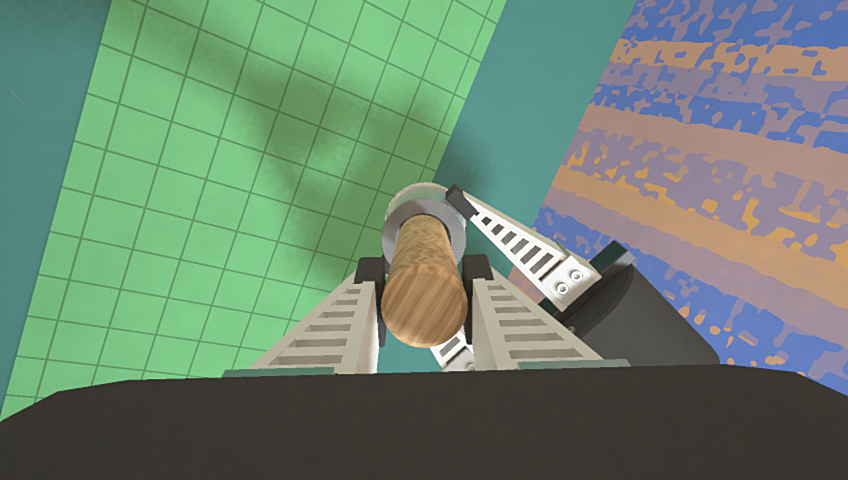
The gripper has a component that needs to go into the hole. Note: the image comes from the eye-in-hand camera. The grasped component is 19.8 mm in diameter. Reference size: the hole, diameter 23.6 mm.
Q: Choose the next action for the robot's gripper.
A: Tilt the component's back end 4.8 deg down in the image, pivoting on its tip. Shift the component 3 mm down in the image. Then slide it straight in.
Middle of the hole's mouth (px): [423, 240]
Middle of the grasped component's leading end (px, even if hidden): [422, 238]
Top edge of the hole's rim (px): [423, 213]
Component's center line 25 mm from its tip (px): [422, 249]
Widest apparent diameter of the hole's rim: 56 px
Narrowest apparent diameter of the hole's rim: 54 px
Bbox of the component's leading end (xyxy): [402, 218, 442, 258]
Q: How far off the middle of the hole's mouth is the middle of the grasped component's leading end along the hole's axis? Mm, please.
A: Hard to tell when looking along the axis: about 0 to 23 mm. A side view would help.
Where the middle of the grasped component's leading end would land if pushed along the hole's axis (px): [423, 234]
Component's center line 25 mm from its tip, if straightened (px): [420, 255]
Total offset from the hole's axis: 3 mm
